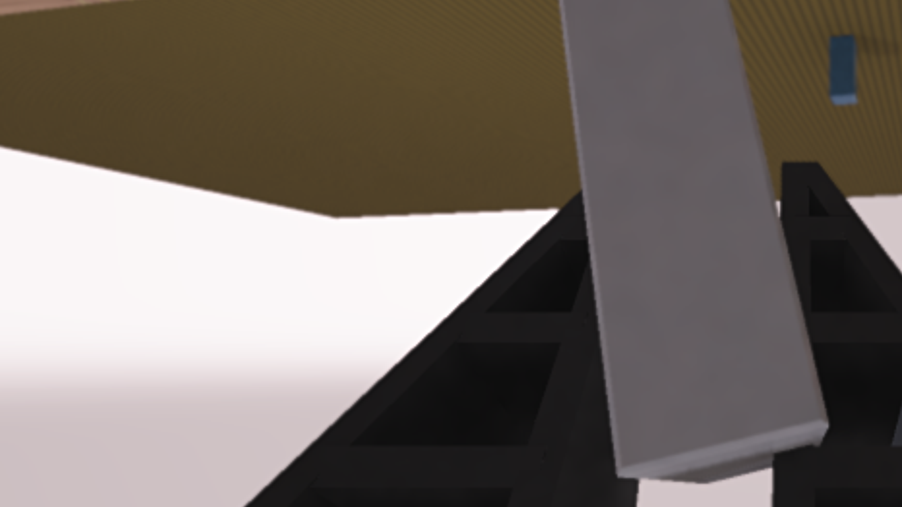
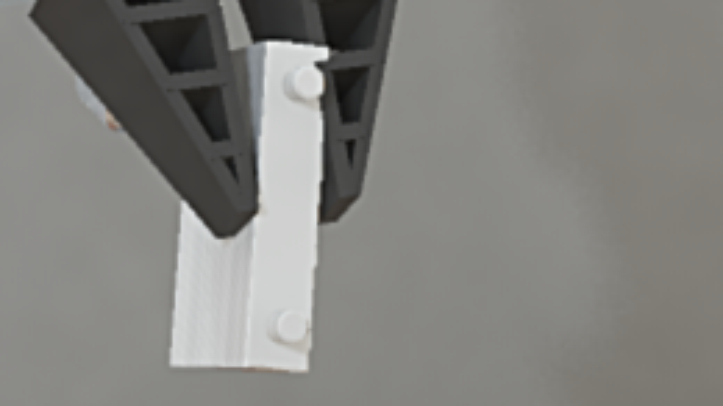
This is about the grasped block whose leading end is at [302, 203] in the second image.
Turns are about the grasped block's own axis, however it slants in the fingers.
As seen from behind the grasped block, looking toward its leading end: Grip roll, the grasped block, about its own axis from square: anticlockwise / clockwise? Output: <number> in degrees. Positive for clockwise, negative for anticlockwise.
-13
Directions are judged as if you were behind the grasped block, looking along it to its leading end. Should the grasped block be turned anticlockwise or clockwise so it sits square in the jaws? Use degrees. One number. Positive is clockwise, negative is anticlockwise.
13
